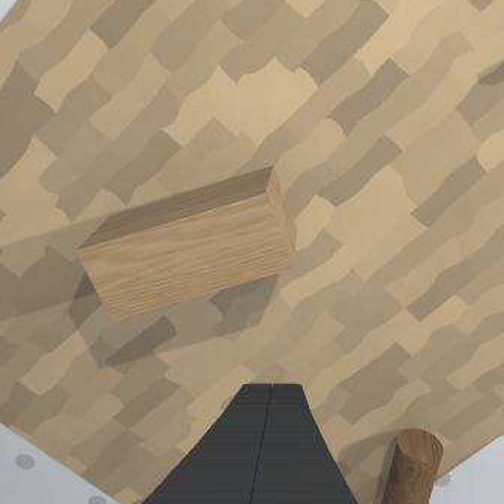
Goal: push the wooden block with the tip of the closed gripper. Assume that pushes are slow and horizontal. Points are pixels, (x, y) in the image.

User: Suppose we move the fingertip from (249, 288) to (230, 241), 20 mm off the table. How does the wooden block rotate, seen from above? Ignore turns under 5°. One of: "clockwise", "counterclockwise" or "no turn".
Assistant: counterclockwise
